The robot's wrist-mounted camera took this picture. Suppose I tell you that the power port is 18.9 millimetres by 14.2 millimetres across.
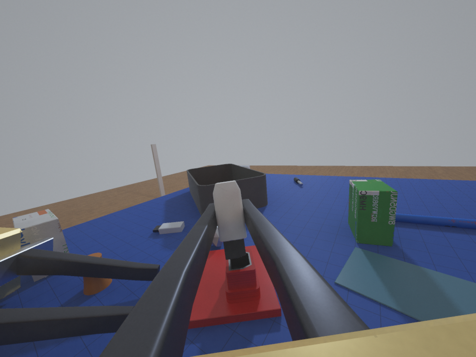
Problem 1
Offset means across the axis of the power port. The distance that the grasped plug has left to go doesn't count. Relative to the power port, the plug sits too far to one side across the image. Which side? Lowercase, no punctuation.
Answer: left
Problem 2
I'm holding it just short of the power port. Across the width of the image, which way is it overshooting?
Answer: To the left.
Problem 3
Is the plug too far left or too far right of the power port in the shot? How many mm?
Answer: Left, 2.2 mm
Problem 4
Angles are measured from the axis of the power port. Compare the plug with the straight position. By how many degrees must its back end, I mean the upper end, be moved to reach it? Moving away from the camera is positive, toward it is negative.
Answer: -11.1°
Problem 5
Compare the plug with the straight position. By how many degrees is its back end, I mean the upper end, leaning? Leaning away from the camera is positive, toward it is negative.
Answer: +11.1°
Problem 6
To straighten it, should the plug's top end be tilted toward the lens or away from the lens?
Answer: Toward the lens, 11.1 degrees.
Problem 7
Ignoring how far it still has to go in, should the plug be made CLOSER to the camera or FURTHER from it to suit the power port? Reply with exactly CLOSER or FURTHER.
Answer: FURTHER
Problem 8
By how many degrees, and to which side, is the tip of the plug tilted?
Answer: 1.9° to the right
